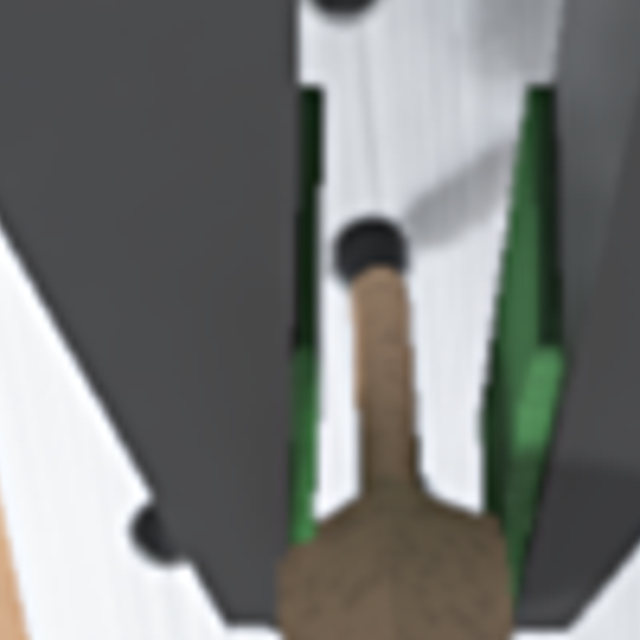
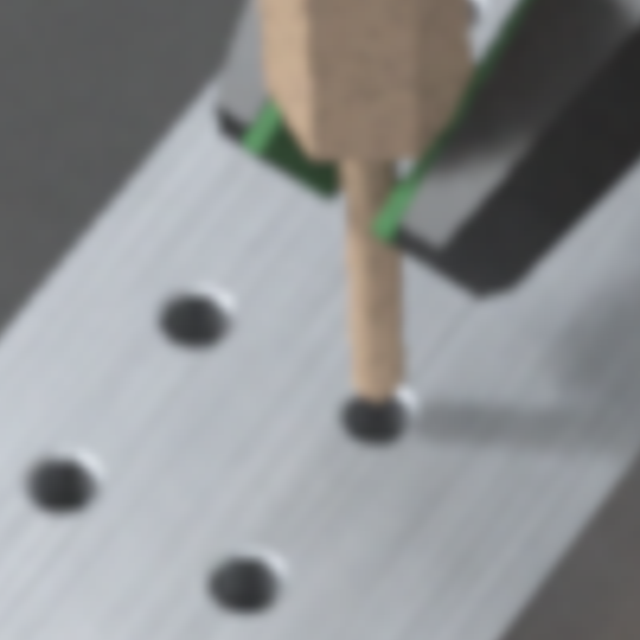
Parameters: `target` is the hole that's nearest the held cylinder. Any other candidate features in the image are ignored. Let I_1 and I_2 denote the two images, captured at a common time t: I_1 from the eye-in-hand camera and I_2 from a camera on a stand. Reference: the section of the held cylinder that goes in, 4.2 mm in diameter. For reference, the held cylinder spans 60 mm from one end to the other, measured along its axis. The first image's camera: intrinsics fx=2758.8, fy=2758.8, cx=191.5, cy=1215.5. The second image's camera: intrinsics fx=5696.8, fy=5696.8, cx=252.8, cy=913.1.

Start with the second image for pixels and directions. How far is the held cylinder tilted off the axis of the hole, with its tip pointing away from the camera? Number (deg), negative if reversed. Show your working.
If it were straight, the held cylinder would be seen about 36° from end-on
It's seen about 35° from end-on
Its tail end leans 36 - 35 = 1° towards the camera, so its tip points away from the camera
Answer: 1
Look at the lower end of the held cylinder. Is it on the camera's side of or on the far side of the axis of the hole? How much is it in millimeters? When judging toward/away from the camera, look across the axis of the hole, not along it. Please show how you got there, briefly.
The second image: tip at [378, 377], hole at [377, 413]
The first image: tip at [380, 297], hole at [371, 257]
Let g be the gap along the axis, d the offset away from the second image's camera, and s the offset to the right in the second image
s ≈ 0.0 mm
In the second image it looks 2.9 mm out along the axis: 0.58 g + 0.81 d = 2.9
In the first image it looks 2.7 mm out along the axis: 0.4 g - 0.81 d - 0.43 s = 2.7
Solving: g = 5.7 mm, d = -0.5 mm
Answer: camera's side, 0.5 mm
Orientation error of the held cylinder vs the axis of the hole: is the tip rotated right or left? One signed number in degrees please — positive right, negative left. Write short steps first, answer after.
Tip at [378, 377]
30 mm back along its center line: [370, 142]
If it were straight, that would be at [391, 136]
The difference has a component of 20.2 px left
At about 13.53 px/mm, that's 20.2 / 13.53 = 1.5 mm
Its tail end leans asin(1.5 / 30) = 3° that way, so its tip points right
Answer: 3
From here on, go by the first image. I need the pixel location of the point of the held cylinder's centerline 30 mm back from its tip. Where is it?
[392, 528]
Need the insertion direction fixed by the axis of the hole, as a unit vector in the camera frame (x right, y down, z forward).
[0.00, -0.67, 0.74]
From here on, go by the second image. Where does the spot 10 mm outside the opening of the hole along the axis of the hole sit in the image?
[381, 338]
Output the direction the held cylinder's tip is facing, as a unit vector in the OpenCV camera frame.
[0.04, 0.50, 0.87]
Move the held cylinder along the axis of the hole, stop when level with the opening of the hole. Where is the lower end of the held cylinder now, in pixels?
[376, 418]
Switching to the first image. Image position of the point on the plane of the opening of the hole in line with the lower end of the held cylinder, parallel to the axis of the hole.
[375, 263]
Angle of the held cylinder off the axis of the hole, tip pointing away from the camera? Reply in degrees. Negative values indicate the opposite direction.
-2
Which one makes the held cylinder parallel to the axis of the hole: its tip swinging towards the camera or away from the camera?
away
